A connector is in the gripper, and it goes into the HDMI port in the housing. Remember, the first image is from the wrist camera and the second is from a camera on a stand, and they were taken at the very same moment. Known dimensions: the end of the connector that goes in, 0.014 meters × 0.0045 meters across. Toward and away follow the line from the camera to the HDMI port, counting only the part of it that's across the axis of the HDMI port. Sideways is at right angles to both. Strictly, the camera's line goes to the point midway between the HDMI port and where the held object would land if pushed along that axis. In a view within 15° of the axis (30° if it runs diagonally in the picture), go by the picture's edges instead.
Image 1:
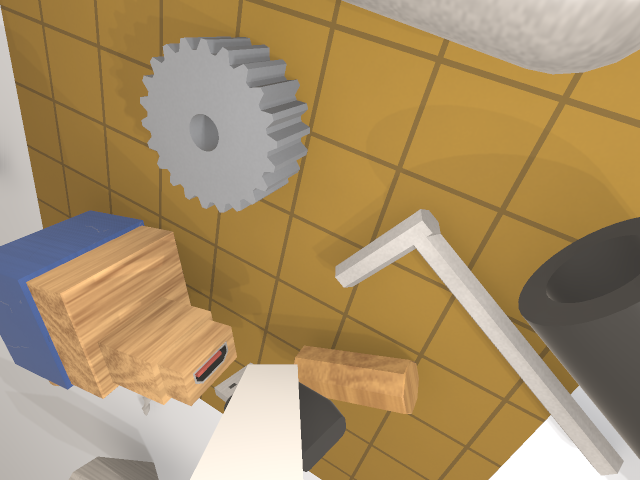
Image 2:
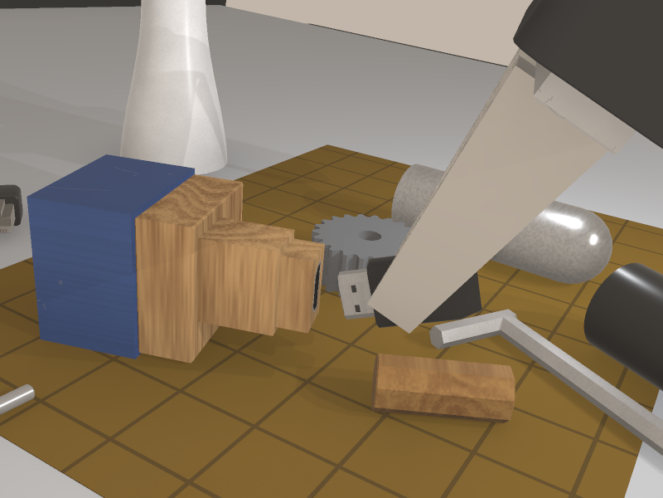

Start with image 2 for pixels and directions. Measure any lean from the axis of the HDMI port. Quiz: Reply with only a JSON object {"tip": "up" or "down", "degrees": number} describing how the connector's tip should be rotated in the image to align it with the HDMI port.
{"tip": "up", "degrees": 16}
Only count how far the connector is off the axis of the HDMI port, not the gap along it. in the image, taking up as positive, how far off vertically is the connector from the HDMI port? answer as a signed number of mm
-1.2 mm
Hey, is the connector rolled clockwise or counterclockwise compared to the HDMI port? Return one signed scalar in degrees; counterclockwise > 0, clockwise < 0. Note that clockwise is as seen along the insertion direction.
-2
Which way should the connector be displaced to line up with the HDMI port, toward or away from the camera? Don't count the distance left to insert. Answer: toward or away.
away
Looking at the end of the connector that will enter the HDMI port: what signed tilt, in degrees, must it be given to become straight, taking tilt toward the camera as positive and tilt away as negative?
3°
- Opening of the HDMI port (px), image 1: (212, 364)
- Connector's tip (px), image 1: (234, 380)
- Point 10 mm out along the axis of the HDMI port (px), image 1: (237, 373)
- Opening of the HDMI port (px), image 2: (316, 288)
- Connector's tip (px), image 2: (342, 297)
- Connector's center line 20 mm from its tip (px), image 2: (411, 289)
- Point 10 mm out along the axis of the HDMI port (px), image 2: (349, 294)
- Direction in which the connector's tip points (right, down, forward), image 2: [-0.97, 0.12, 0.19]
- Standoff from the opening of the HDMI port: 8.4 mm
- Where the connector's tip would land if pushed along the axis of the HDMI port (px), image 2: (313, 291)
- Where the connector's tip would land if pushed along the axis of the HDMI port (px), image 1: (213, 372)
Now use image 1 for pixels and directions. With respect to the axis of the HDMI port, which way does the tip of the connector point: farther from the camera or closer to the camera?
Farther
